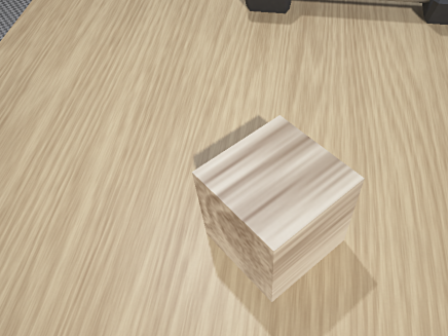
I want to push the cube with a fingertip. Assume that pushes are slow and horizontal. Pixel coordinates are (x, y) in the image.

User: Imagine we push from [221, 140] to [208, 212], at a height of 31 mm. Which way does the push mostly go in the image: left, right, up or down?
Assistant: down

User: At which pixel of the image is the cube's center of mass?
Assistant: [275, 209]

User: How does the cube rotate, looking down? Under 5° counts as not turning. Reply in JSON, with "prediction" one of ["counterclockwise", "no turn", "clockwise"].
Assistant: {"prediction": "counterclockwise"}
